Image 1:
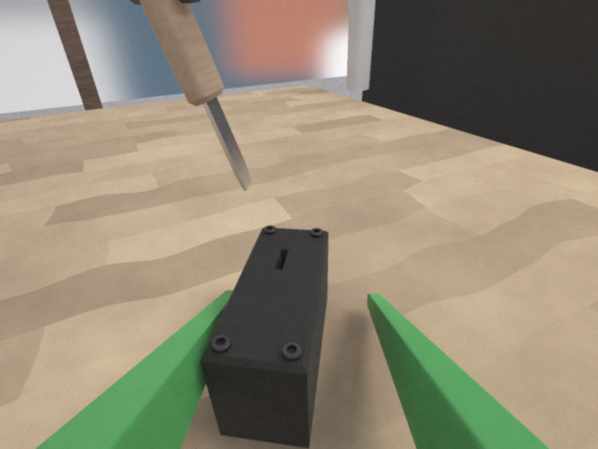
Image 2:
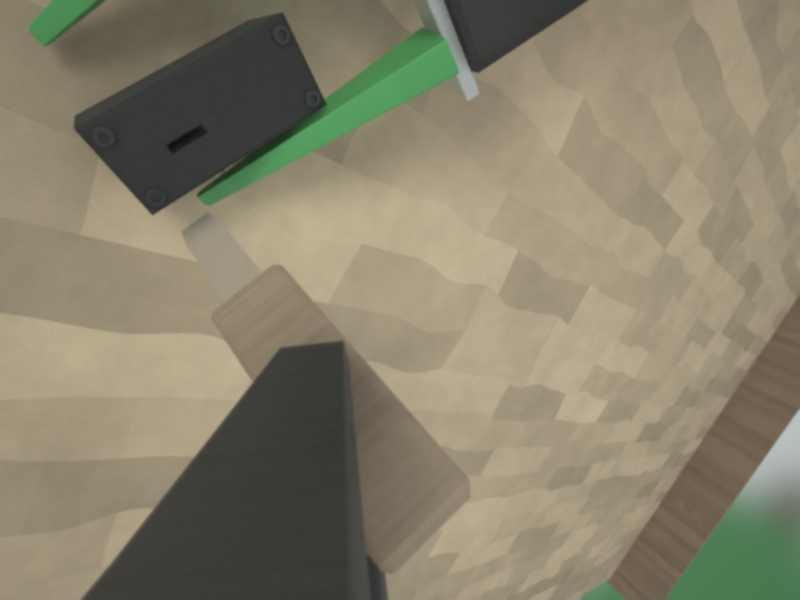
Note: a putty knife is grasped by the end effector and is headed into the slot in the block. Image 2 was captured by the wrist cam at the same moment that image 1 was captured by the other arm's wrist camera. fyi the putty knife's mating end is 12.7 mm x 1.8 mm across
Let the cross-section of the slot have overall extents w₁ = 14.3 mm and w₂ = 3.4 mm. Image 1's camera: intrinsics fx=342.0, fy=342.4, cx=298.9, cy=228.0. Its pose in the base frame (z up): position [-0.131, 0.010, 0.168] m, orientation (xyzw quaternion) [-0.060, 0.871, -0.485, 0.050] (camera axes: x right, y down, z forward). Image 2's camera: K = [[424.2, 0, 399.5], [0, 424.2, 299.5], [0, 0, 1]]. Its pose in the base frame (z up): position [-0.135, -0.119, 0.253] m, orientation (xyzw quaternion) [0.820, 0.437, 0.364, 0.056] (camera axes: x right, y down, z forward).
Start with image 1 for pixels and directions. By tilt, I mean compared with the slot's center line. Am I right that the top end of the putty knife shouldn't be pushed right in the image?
No
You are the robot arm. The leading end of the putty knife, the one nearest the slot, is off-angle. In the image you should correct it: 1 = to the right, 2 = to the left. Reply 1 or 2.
2
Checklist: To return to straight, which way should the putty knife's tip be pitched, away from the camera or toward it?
The tip should be pitched 5.3° away from the camera.
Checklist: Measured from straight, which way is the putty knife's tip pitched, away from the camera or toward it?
The tip is pitched 5.3° toward the camera.
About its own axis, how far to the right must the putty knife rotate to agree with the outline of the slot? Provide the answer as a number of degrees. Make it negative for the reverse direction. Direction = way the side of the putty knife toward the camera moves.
-3.6
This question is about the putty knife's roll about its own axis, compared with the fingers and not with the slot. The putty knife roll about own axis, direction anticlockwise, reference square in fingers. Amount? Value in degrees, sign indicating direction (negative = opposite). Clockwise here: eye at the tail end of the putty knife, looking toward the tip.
22.0
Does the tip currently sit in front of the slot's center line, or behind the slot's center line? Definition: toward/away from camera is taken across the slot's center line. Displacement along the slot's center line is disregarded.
behind
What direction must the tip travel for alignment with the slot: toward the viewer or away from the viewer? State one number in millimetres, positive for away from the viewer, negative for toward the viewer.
-19.7
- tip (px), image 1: (248, 186)
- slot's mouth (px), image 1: (281, 258)
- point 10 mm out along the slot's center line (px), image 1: (280, 239)
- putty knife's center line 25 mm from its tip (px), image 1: (224, 132)
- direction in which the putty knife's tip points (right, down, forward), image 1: [0.33, 0.83, 0.45]
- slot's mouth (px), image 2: (187, 139)
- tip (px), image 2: (195, 222)
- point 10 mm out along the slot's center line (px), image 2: (193, 143)
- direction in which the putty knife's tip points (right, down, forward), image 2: [-0.63, -0.60, 0.50]
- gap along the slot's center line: 26.7 mm
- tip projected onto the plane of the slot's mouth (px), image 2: (181, 202)
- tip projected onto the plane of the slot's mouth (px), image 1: (254, 236)
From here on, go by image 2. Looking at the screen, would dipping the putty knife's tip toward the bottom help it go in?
Yes
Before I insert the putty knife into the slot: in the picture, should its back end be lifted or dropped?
Lifted
